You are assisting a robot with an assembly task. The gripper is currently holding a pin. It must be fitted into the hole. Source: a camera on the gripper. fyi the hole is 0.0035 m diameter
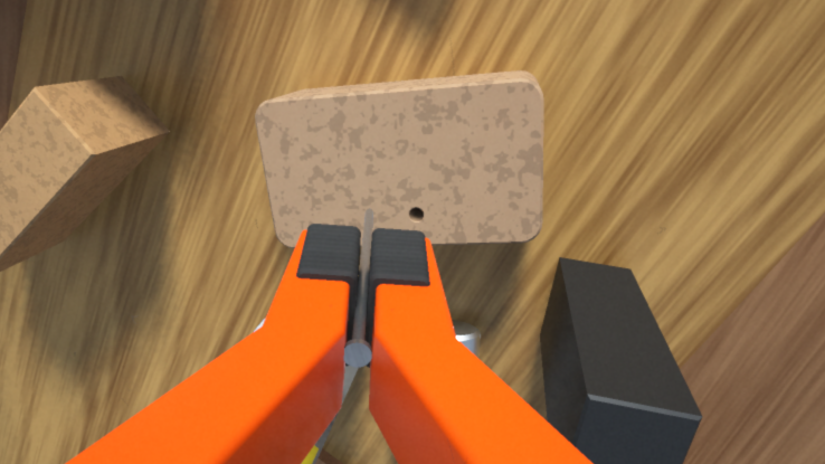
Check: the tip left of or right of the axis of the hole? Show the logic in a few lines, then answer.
Tip at (369, 208), hole at (416, 214)
Gap along the axis ≈ 8.7 mm
Pushed straight in, it lands at (377, 198)
Its miss has a component of 38.9 px left
Scale that way ≈ 4.14 px/mm
Offset = 38.9 / 4.14 = 9.4 mm
So: Left
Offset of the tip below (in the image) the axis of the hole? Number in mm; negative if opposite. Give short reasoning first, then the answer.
Tip at (369, 208), hole at (416, 214)
Gap along the axis ≈ 8.7 mm
Pushed straight in, it lands at (377, 198)
Its miss has a component of 14.5 px up in the image
Scale that way ≈ 4.07 px/mm
Offset = 14.5 / 4.07 = 3.6 mm
So: -3.6
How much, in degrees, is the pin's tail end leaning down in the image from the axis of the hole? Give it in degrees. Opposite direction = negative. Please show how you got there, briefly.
Tip at (369, 208)
50 mm back along its center line: (359, 326)
If it were straight, that would be at (296, 303)
The difference has a component of 21.2 px down in the image
At about 6.0 px/mm, that's 21.2 / 6.0 = 3.5 mm
Its tail end leans asin(3.5 / 50) = 4° that way, so its tip points up in the image
So: 4
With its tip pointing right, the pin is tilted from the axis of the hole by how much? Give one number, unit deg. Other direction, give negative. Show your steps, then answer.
Tip at (369, 208)
50 mm back along its center line: (359, 326)
If it were straight, that would be at (296, 303)
The difference has a component of 60.7 px right
At about 6.5 px/mm, that's 60.7 / 6.5 = 9.3 mm
Its tail end leans asin(9.3 / 50) = 11° that way, so its tip points left
So: -11
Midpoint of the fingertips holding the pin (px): (363, 272)
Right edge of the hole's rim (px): (423, 215)
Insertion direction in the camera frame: [0.19, -0.40, 0.89]
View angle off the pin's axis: 21 degrees
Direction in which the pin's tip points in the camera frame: [0.00, -0.48, 0.88]
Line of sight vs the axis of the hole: 19 degrees
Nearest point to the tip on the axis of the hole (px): (410, 226)
